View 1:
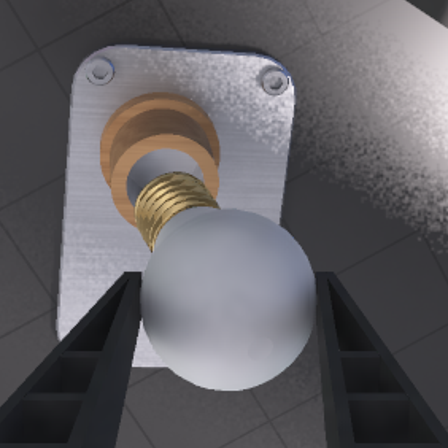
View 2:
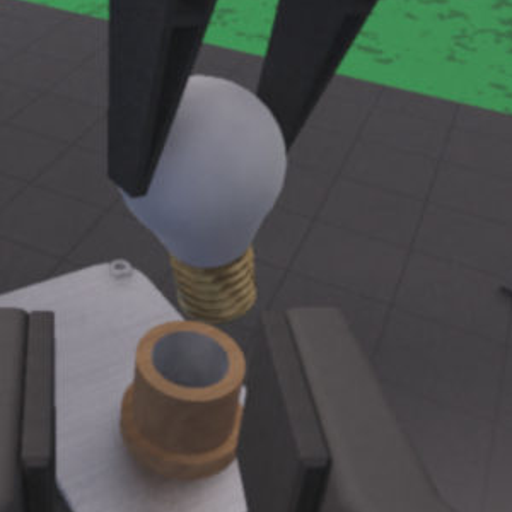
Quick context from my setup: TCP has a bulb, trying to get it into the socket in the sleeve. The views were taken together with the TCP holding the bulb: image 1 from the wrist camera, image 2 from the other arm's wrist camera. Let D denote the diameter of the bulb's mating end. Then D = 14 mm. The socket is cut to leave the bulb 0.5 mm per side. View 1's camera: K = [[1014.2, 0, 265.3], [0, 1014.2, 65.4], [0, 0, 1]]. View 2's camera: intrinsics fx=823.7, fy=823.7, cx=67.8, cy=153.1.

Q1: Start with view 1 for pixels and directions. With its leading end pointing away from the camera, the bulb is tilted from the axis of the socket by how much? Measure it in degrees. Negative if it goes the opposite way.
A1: -6
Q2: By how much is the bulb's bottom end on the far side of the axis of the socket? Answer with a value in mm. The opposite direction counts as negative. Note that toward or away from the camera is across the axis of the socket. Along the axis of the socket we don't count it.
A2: -4.2
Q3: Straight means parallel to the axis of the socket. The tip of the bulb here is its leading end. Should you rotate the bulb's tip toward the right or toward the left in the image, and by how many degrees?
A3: Toward the right, 12°
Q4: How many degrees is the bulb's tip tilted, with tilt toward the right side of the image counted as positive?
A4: -12°
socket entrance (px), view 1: (165, 184)
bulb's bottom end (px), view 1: (171, 205)
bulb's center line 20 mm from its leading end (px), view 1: (207, 263)
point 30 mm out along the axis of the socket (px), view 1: (177, 257)
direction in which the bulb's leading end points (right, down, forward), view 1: [-0.37, -0.34, 0.87]
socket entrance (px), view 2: (190, 358)
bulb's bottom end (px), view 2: (216, 296)
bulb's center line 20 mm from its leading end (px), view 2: (205, 210)
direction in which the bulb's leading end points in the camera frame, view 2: [0.20, 0.80, 0.57]
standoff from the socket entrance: 18.8 mm
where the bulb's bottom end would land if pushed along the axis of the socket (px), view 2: (205, 372)
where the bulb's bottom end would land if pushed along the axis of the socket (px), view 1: (164, 164)
